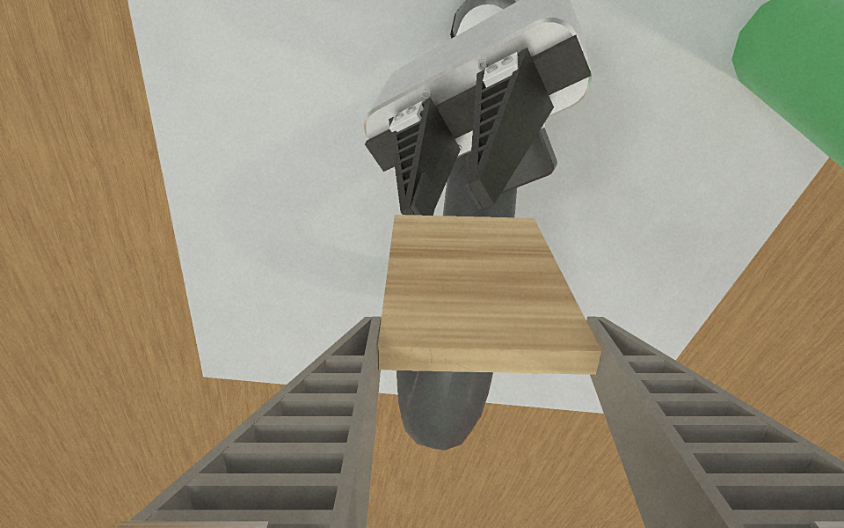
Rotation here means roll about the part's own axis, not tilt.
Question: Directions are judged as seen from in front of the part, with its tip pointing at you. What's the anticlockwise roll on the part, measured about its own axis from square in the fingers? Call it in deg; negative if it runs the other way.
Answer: 2
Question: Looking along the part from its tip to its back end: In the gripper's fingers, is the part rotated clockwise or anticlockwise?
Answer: Anticlockwise
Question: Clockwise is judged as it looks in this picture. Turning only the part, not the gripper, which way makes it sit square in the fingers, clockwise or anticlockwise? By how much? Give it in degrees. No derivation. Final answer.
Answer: Anticlockwise, 2 deg
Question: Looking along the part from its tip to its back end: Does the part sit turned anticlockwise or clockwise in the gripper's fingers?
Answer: Anticlockwise
